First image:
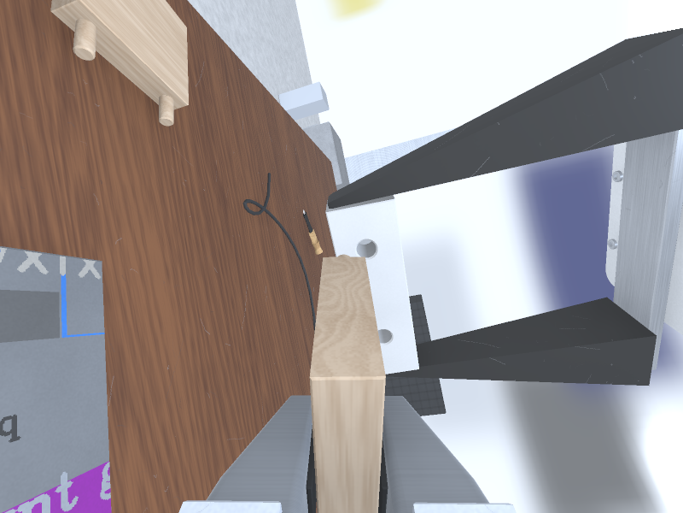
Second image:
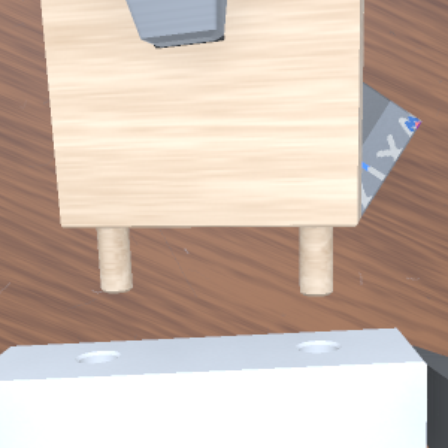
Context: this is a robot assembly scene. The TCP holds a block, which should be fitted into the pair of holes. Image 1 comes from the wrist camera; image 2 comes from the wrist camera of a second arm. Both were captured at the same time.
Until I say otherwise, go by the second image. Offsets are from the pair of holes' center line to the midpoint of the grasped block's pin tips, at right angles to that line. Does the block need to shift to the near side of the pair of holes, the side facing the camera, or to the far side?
near
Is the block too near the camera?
No
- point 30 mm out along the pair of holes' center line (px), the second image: (197, 199)
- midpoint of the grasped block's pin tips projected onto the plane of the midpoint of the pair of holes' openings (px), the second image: (216, 335)
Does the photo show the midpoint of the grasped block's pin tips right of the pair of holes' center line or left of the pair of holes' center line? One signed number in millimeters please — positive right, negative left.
2
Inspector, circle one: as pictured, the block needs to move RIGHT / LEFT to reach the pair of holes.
Left
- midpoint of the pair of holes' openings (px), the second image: (207, 351)
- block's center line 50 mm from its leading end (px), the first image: (346, 414)
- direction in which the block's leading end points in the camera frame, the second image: [0.03, 0.97, 0.25]
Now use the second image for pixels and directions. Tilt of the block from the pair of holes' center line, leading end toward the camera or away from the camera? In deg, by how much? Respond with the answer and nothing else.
away, 1 deg
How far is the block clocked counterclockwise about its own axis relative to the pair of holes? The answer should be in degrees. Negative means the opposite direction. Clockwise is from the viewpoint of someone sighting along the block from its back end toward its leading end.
-11
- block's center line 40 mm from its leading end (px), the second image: (206, 96)
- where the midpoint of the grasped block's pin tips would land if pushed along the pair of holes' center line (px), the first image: (344, 299)
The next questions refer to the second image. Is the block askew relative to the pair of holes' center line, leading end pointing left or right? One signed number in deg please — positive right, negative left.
-1
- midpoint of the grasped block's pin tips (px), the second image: (213, 292)
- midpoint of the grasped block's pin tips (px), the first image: (344, 312)
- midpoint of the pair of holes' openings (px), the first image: (375, 296)
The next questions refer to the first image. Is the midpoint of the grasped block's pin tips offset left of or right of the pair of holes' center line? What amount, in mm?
left, 13 mm
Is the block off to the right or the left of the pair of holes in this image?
The left
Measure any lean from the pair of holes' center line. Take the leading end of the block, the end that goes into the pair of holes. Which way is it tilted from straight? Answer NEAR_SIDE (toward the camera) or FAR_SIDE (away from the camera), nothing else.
FAR_SIDE
